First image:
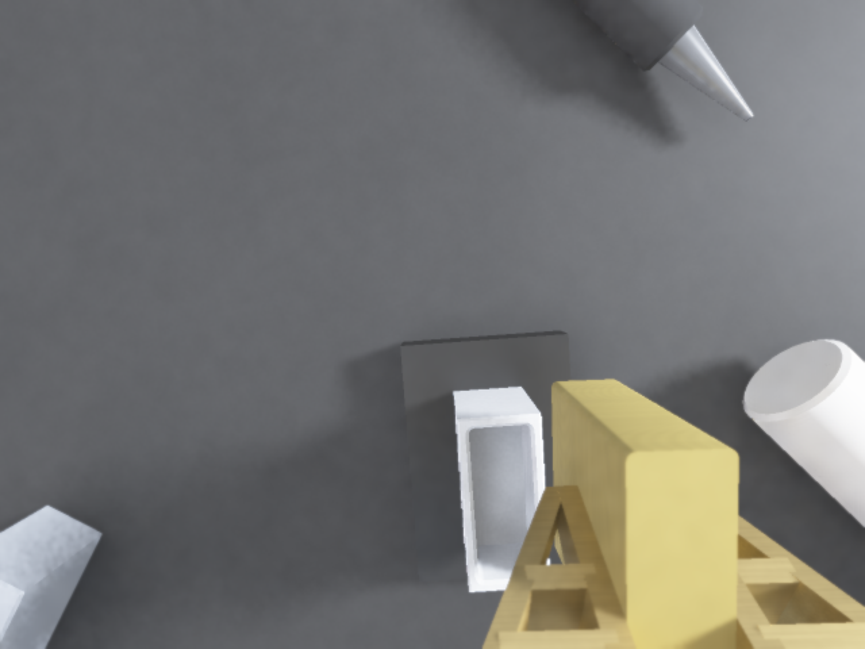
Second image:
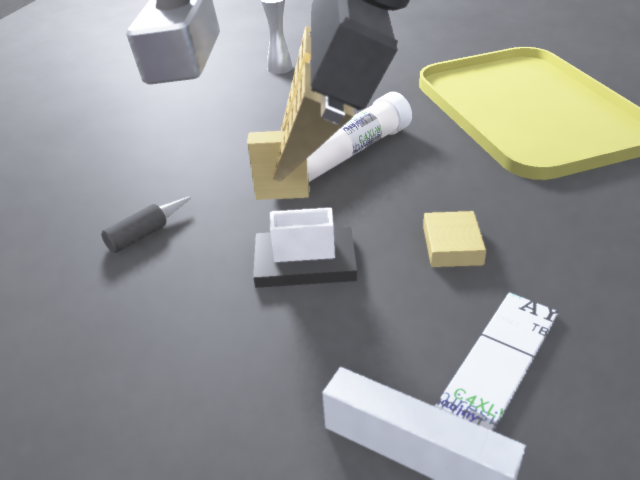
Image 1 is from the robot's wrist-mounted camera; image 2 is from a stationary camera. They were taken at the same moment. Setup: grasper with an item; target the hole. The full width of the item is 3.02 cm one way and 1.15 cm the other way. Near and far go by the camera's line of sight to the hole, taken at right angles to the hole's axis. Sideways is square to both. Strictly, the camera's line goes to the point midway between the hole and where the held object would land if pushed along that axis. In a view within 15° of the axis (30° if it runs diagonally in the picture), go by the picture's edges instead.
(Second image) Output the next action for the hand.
Move the item 9 mm to the right and 14 mm toward the viewer. Then guide it straight in.
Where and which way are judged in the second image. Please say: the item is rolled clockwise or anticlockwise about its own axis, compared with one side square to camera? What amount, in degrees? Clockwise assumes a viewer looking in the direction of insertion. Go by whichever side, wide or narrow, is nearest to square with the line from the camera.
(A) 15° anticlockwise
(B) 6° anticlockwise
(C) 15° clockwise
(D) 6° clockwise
D
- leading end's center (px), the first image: [586, 466]
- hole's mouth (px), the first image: [504, 505]
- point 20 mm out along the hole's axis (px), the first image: [520, 561]
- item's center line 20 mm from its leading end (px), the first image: [627, 519]
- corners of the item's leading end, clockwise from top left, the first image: [551, 381], [618, 379], [620, 548], [554, 550]
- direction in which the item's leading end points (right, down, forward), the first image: [0.01, -0.09, 1.00]
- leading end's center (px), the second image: [282, 192]
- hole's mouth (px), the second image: [301, 217]
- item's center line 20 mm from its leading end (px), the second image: [279, 162]
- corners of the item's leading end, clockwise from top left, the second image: [256, 188], [309, 185], [309, 197], [255, 200]
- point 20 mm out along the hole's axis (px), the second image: [298, 188]
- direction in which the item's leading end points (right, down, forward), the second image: [0.05, 0.77, 0.63]
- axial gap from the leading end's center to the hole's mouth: 8 mm
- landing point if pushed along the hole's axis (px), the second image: [283, 204]
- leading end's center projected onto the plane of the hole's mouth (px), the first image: [574, 450]
